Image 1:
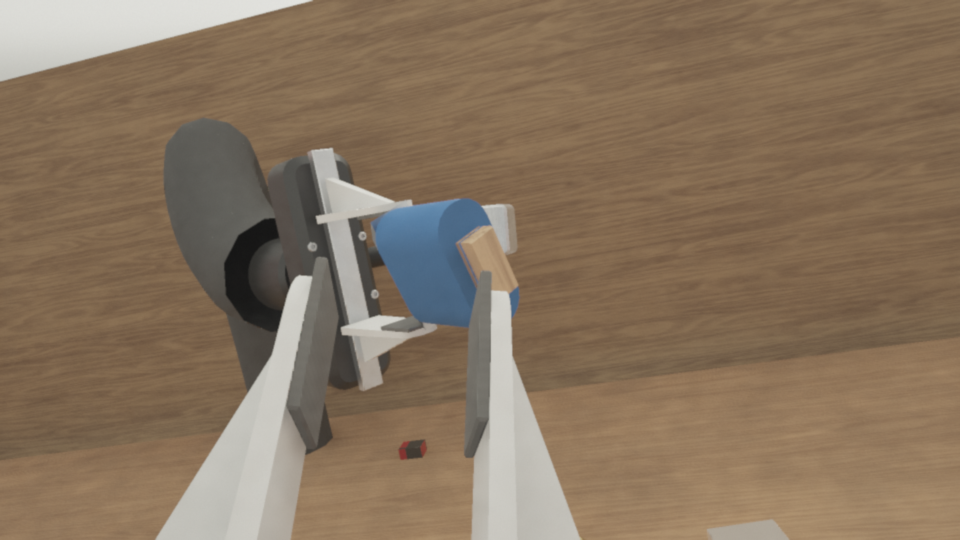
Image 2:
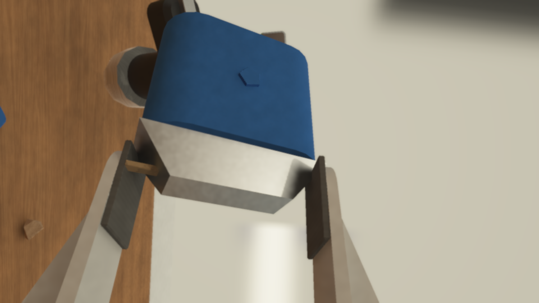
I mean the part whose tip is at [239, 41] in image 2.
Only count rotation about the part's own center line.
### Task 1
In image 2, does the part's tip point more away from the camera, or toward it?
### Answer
away
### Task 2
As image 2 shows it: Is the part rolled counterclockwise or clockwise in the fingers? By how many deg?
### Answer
19° clockwise
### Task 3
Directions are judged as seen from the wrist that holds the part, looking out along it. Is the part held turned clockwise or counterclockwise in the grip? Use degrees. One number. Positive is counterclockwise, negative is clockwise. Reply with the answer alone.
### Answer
-19
